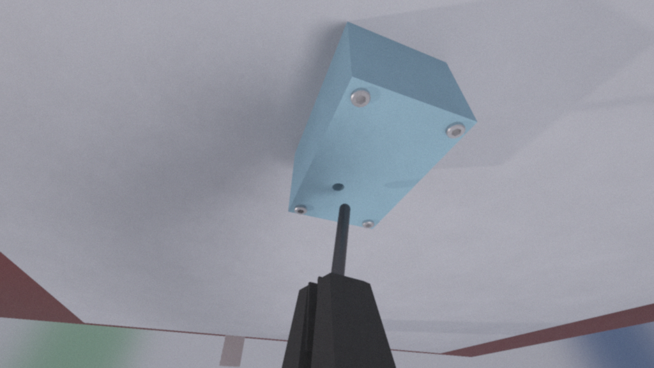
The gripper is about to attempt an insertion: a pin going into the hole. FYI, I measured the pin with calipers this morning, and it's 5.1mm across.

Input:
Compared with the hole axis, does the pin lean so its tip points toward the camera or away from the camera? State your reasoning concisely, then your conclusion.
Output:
If it were straight, the pin would be seen about 55° from end-on
It's seen about 50° from end-on
Its rear end leans 55 - 50 = 5° toward the camera, so its tip points away from the camera
Final answer: away
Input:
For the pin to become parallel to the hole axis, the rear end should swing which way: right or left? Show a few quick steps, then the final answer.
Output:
Tip at (345, 204)
30 mm back along its center line: (338, 266)
If it were straight, that would be at (347, 269)
The difference has a component of 9.1 px left
At about 2.65 px/mm, that's 9.1 / 2.65 = 3.4 mm
Its rear end leans asin(3.4 / 30) = 7° that way, so its tip points right
Final answer: right
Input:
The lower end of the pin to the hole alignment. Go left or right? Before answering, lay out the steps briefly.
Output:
Tip at (345, 204), hole at (338, 187)
Gap along the axis ≈ 9.5 mm
Pushed straight in, it lands at (344, 188)
Its miss has a component of 6.4 px right
Scale that way ≈ 2.13 px/mm
Offset = 6.4 / 2.13 = 3.0 mm
Final answer: left
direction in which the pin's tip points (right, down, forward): [0.13, -0.71, 0.69]
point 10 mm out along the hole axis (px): (338, 204)
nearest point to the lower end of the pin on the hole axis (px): (338, 203)
